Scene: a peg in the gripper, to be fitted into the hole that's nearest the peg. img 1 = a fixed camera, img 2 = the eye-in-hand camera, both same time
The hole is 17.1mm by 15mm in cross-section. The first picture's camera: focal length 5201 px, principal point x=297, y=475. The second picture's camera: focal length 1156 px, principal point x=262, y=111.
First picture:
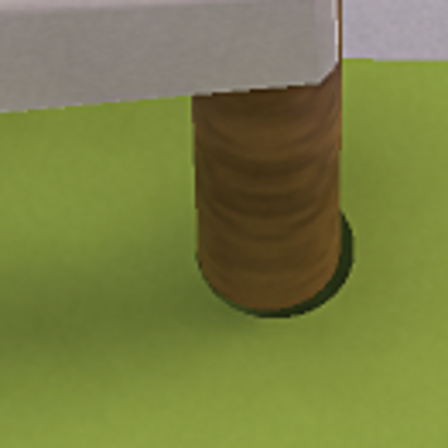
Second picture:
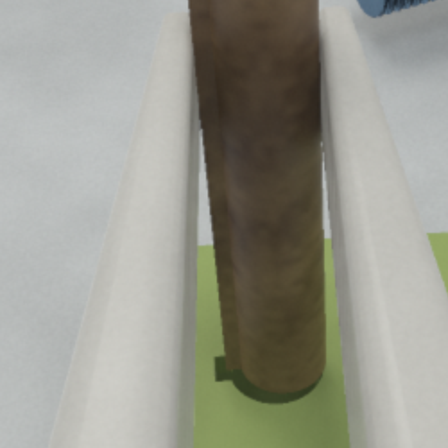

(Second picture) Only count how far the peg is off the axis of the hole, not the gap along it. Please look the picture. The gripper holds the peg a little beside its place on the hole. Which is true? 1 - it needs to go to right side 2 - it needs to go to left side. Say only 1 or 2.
2

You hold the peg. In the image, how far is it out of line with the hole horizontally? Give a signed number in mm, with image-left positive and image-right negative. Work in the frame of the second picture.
-1.2 mm
